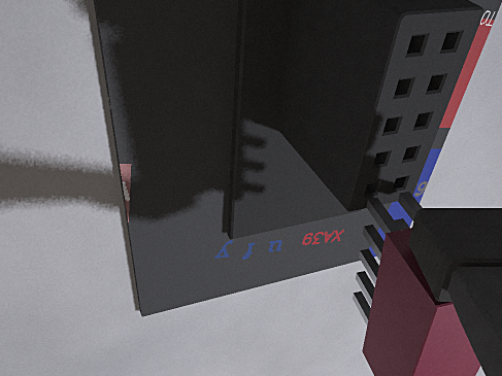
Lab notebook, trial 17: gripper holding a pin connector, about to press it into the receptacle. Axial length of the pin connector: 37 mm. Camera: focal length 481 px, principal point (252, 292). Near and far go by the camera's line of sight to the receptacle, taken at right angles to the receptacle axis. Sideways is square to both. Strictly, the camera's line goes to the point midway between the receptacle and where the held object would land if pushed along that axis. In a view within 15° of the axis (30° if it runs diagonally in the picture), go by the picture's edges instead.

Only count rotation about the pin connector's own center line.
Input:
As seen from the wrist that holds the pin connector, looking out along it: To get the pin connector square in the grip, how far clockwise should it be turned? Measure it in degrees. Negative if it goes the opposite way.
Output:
4.9
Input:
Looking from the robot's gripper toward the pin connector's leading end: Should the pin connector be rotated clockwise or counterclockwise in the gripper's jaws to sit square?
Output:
Clockwise
